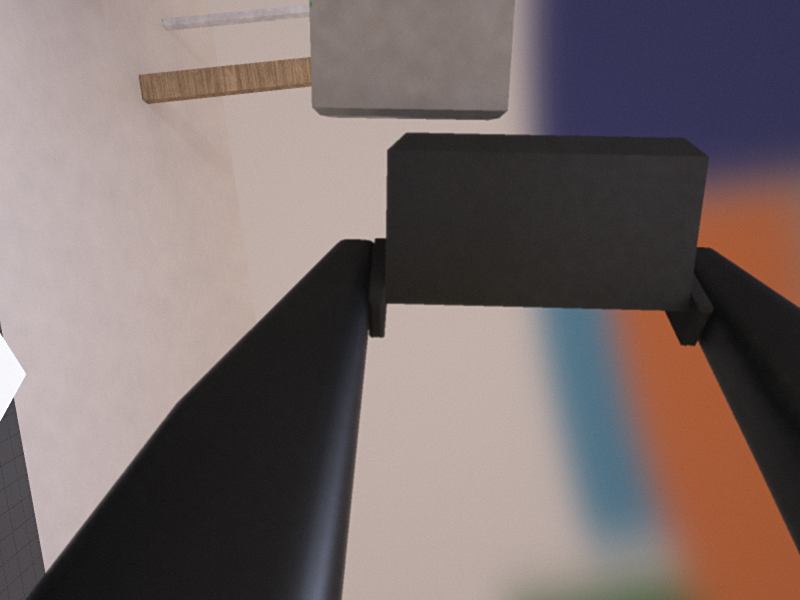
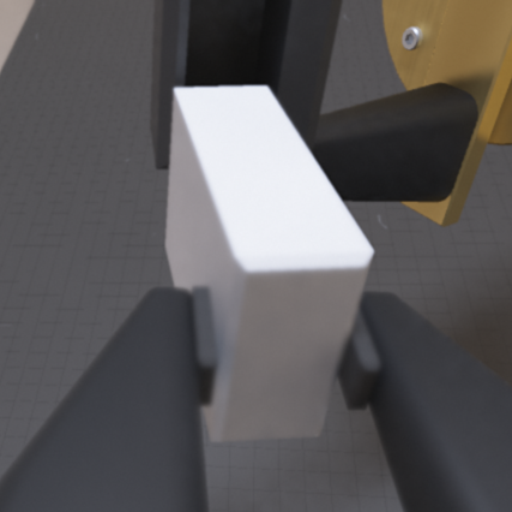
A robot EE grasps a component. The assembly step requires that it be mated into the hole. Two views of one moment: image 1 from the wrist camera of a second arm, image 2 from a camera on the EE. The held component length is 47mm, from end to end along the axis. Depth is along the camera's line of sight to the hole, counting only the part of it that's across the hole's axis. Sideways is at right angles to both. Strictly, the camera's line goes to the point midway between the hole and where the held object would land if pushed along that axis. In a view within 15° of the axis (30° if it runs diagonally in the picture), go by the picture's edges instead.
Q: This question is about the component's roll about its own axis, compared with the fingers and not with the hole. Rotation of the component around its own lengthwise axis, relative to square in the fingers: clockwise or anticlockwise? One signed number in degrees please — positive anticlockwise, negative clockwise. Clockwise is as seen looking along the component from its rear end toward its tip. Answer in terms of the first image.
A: 0
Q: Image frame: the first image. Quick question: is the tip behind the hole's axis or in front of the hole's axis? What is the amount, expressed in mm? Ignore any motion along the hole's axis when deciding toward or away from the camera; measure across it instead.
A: 1 mm behind
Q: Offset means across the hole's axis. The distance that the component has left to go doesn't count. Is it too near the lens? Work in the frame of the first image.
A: No
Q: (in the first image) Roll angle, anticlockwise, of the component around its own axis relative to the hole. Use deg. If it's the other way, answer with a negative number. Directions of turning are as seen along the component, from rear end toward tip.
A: 0
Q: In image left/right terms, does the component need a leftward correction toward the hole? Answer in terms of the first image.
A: No
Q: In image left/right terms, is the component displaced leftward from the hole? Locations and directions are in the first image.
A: Yes
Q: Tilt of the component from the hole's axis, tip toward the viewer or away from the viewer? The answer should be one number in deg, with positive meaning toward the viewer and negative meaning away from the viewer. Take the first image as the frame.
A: -3
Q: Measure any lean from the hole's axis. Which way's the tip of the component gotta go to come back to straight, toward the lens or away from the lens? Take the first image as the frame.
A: Toward
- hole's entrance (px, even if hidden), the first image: [534, 140]
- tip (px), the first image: [409, 117]
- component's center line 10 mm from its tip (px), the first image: [411, 45]
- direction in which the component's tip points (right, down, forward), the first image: [-0.02, 0.96, 0.28]
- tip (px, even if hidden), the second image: [211, 169]
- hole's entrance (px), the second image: [236, 44]
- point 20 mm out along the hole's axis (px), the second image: [259, 94]
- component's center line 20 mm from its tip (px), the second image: [236, 234]
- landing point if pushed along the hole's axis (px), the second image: [208, 161]
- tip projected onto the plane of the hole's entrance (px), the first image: [409, 138]
